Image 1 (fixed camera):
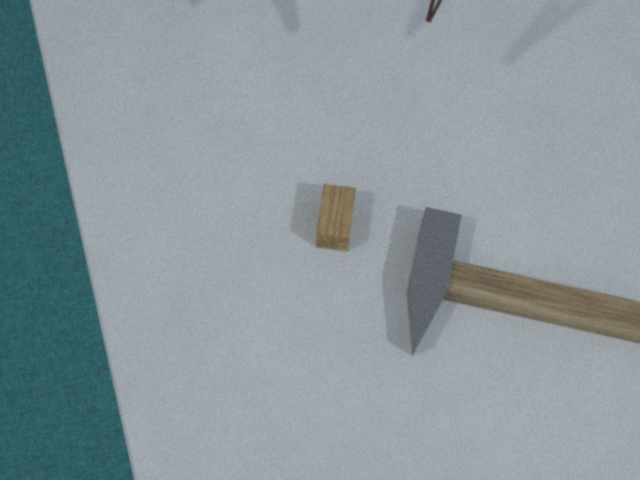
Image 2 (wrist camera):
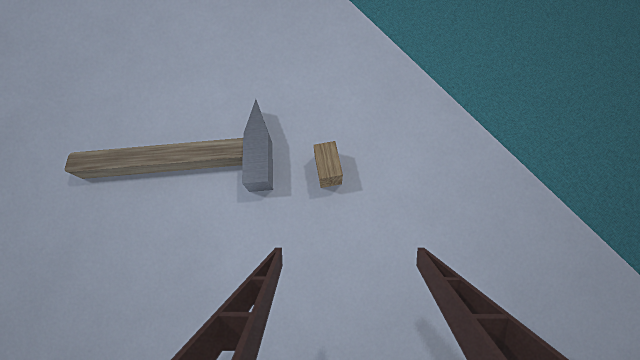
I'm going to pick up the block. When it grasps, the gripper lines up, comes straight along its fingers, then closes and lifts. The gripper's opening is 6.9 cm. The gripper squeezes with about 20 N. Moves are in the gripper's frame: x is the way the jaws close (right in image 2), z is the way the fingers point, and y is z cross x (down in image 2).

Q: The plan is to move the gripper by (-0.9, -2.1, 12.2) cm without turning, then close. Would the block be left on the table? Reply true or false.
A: true
